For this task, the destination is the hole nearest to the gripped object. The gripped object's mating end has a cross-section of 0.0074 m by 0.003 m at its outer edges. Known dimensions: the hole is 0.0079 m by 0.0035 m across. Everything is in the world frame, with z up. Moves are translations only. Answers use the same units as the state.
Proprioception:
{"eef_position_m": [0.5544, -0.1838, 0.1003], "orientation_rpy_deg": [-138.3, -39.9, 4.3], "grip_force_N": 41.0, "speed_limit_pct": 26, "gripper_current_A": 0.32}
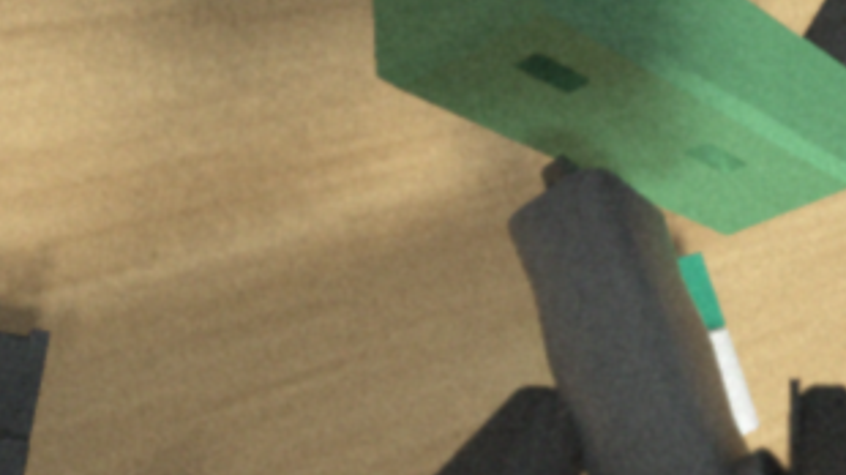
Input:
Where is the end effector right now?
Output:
[0.5544, -0.1838, 0.1003]
